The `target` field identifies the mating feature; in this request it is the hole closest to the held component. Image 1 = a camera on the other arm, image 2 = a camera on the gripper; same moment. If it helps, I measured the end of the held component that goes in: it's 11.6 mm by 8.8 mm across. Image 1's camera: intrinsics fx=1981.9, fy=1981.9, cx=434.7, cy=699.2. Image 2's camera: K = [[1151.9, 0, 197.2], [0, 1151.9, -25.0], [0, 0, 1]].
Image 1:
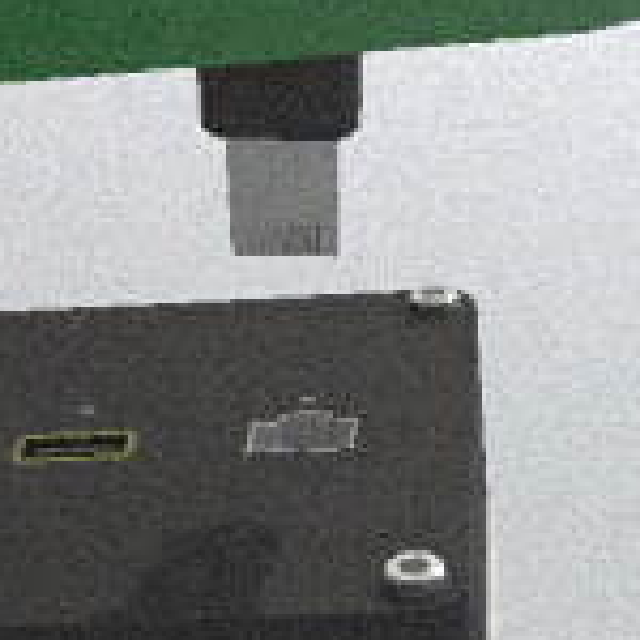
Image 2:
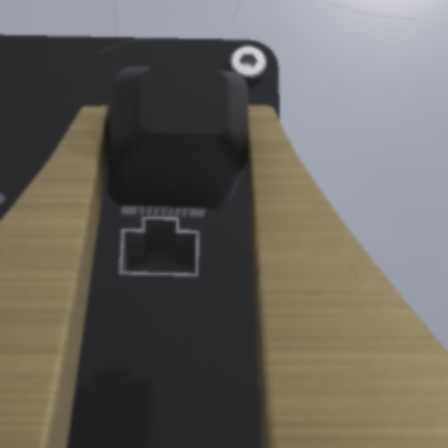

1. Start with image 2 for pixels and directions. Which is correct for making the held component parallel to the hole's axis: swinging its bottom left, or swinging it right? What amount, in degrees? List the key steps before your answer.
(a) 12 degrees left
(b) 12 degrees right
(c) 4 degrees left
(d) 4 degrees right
Bottom at (162, 193)
30 mm back along its center line: (179, 124)
If it were straight, that would be at (158, 95)
The difference has a component of 18.8 px right
At about 8.24 px/mm, that's 18.8 / 8.24 = 2.3 mm
Its rear end leans asin(2.3 / 30) = 4° that way, so its bottom points left
Answer: d

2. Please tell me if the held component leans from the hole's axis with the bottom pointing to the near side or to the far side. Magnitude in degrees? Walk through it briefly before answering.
If it were straight, the held component would be seen about 23° from end-on
It's seen about 16° from end-on
Its rear end leans 23 - 16 = 7° to the near side, so its bottom points to the far side
Answer: far side, 7 degrees
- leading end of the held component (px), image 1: (287, 242)
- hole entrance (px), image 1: (301, 436)
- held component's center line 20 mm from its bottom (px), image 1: (281, 67)
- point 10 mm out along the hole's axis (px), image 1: (292, 357)
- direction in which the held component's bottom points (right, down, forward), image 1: [-0.02, 0.74, 0.67]
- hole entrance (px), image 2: (159, 252)
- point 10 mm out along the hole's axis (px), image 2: (158, 229)
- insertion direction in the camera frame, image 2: [-0.01, 0.55, 0.83]
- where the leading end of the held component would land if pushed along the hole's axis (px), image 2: (165, 251)
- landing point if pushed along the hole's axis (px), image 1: (310, 435)
